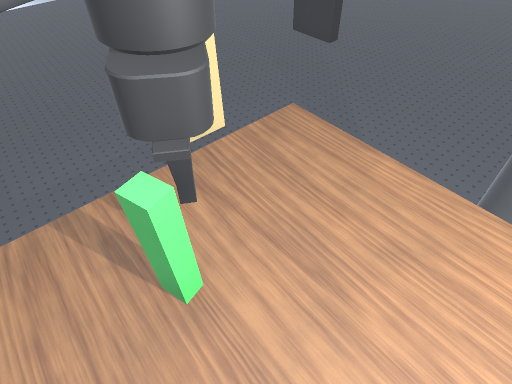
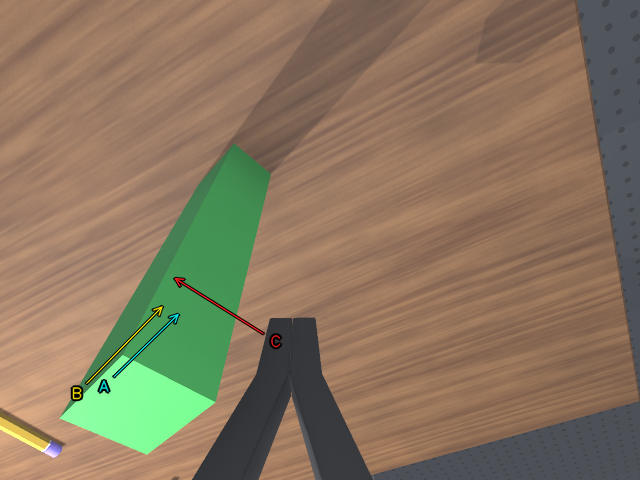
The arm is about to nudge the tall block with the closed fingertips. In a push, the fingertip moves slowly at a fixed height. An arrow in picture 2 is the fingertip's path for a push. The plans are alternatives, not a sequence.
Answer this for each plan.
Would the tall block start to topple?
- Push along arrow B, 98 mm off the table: Yes
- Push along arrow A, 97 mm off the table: Yes
